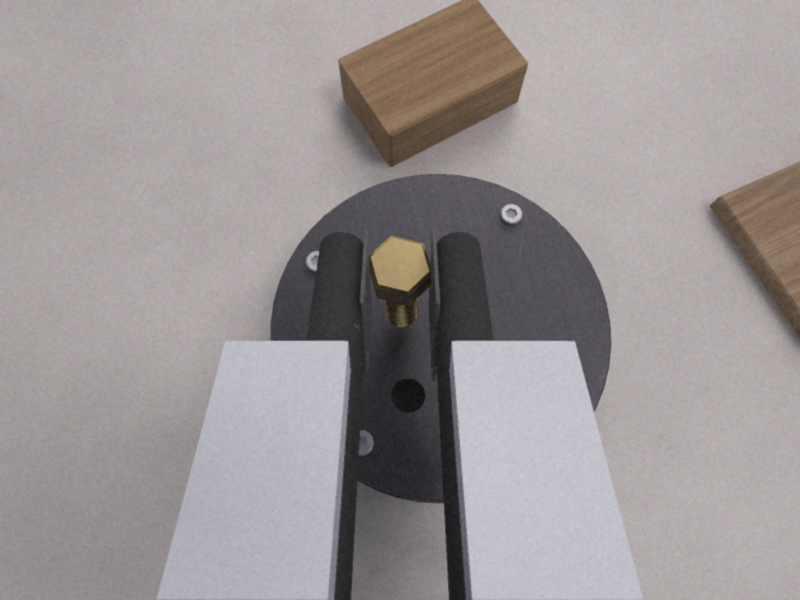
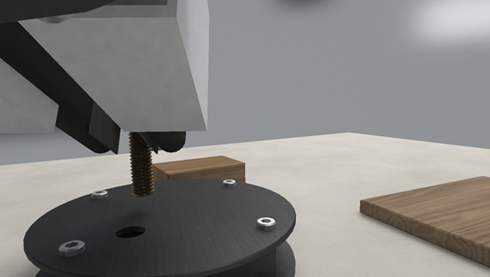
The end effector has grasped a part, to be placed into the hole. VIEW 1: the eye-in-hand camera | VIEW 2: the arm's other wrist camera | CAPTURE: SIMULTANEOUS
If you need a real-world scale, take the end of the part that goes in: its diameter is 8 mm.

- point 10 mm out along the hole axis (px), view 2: (128, 200)
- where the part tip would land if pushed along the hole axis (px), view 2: (144, 209)
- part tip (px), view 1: (402, 313)
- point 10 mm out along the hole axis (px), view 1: (408, 387)
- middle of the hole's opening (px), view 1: (408, 395)
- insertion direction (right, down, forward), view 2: [0.01, 0.99, 0.13]
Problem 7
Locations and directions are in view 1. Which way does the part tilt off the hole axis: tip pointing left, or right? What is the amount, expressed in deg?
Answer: right, 1 degree
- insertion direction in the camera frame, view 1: [0.00, 0.33, 0.94]
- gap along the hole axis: 5.8 mm
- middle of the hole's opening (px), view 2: (130, 231)
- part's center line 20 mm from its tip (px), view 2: (139, 139)
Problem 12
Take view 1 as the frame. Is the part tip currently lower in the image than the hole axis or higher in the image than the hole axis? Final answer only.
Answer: higher
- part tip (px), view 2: (143, 193)
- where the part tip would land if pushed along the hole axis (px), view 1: (402, 319)
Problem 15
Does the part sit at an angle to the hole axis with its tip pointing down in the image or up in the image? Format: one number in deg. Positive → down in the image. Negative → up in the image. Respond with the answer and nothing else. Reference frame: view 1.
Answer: 0
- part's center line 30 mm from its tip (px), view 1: (400, 268)
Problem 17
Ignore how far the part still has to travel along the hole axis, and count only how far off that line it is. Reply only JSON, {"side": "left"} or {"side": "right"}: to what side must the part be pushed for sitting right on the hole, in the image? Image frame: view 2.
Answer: {"side": "left"}
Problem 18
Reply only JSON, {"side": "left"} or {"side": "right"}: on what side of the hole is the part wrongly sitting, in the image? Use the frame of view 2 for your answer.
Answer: {"side": "right"}
